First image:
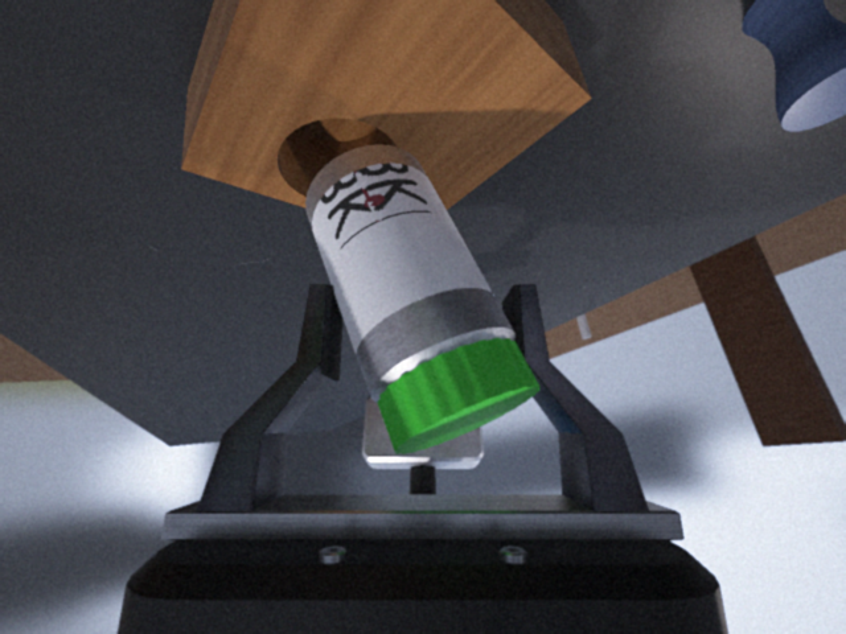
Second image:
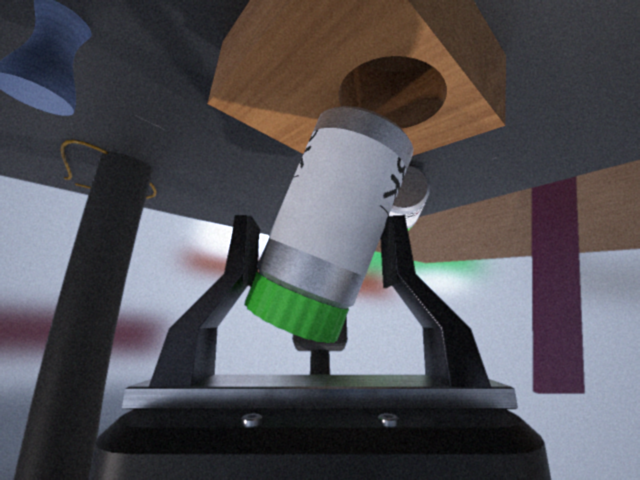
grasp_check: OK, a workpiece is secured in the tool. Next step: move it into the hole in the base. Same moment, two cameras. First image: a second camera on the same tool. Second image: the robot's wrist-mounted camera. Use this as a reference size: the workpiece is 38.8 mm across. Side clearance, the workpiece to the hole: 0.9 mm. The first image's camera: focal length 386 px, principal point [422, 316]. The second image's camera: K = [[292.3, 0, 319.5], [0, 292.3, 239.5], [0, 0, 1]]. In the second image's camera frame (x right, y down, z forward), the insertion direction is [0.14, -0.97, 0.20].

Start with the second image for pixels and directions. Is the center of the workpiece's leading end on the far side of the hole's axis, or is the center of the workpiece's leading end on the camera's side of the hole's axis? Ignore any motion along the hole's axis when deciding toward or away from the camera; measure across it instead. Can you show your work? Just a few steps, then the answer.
The second image: leading end at [366, 134], hole at [390, 99]
The first image: leading end at [366, 194], hole at [341, 167]
Let g be the gap along the axis, d the offset away from the second image's camera, and s the offset to the right in the second image
s ≈ -7.7 mm
In the second image it looks 12.6 mm out along the axis: 0.79 g + 0.62 d + 0.02 s = 12.6
In the first image it looks 8.1 mm out along the axis: 0.75 g - 0.63 d + 0.17 s = 8.1
Solving: g = 14.4 mm, d = 2.2 mm
Final answer: Far side
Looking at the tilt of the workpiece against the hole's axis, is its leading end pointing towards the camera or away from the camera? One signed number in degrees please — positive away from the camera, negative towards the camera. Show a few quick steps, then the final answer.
If it were straight, the workpiece would be seen about 58° from end-on
It's seen about 64° from end-on
Its back end leans 64 - 58 = 6° away from the camera, so its leading end points towards the camera
Final answer: -6
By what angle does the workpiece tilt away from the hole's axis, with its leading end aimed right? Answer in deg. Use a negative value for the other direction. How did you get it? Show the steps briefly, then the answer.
Leading end at [366, 134]
50 mm back along its center line: [318, 253]
If it were straight, that would be at [351, 260]
The difference has a component of 34.9 px left
At about 2.71 px/mm, that's 34.9 / 2.71 = 12.9 mm
Its back end leans asin(12.9 / 50) = 15° that way, so its leading end points right
Final answer: 15
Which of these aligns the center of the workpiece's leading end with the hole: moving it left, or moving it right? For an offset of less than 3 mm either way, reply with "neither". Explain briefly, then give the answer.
Leading end at [366, 134], hole at [390, 99]
Gap along the axis ≈ 14.4 mm
Pushed straight in, it lands at [370, 102]
Its miss has a component of 19.8 px left
Scale that way ≈ 2.57 px/mm
Offset = 19.8 / 2.57 = 7.7 mm
Final answer: Right
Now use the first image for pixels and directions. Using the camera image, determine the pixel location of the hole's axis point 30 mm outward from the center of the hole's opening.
[348, 245]
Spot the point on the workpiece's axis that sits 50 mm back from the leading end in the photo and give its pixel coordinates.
[425, 327]
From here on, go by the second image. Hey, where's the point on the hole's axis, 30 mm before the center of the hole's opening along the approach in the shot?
[382, 170]
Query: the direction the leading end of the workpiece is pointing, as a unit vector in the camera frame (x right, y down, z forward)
[0.38, -0.92, 0.07]
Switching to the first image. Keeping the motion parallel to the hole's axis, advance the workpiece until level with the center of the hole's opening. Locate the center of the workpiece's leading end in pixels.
[362, 158]
